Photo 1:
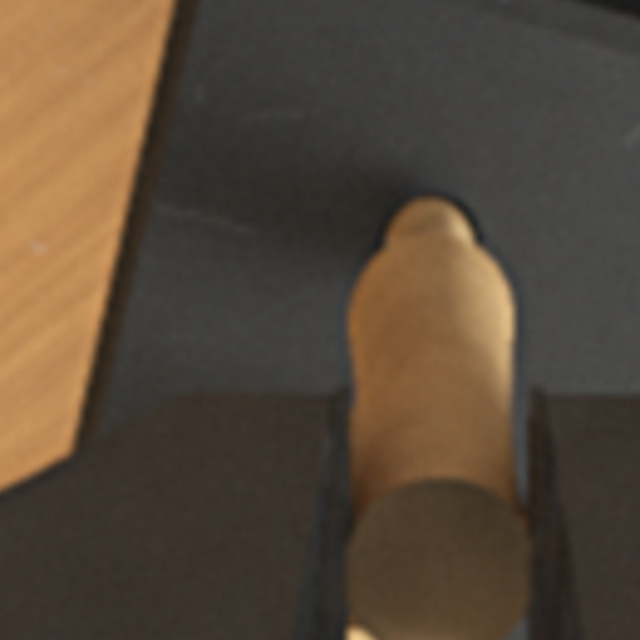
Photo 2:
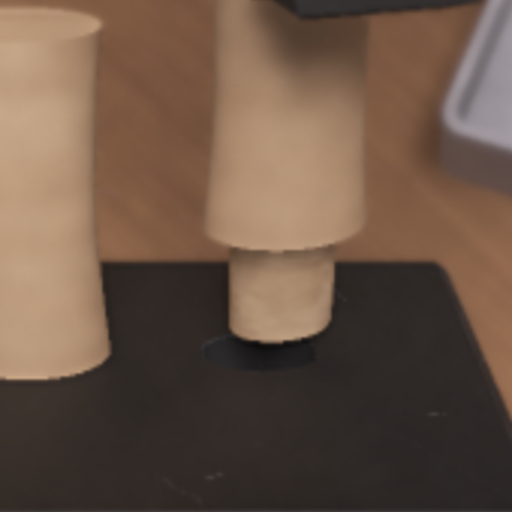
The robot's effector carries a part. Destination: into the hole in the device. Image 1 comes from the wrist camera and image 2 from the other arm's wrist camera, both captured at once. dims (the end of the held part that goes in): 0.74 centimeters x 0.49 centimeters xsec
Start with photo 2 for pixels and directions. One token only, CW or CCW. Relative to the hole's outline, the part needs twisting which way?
CW

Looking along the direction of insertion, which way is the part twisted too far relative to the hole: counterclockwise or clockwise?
counterclockwise

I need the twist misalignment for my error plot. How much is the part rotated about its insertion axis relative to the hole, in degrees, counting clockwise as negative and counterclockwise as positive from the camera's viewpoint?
14°

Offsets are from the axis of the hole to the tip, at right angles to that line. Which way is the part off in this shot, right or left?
It's off to the right.

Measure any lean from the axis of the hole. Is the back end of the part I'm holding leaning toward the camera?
Yes.

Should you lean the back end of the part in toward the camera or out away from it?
away

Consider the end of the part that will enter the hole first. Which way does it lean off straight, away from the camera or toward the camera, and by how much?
Away from the camera, 2°
